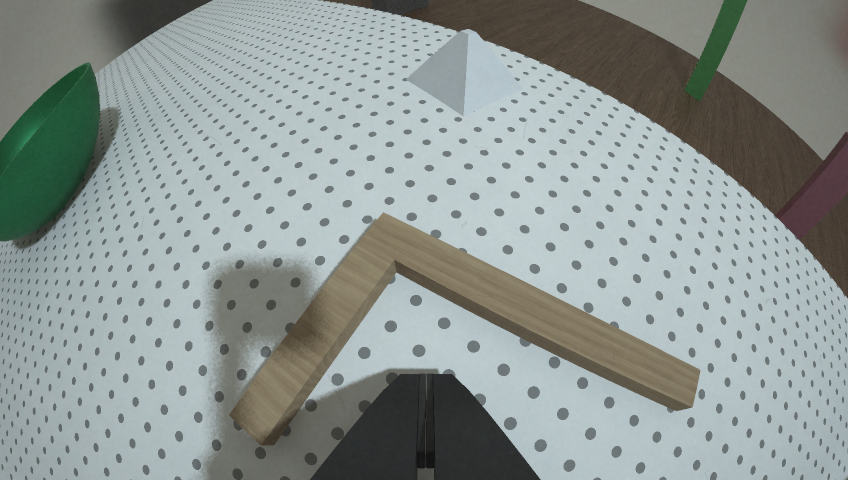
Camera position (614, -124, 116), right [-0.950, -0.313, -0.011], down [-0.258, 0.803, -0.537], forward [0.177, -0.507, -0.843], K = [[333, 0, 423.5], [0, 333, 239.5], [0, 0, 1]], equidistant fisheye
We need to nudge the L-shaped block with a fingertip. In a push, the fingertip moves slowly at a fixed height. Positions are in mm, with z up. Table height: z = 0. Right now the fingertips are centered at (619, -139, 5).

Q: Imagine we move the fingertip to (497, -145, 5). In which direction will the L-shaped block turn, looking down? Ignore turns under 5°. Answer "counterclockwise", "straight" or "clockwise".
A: straight
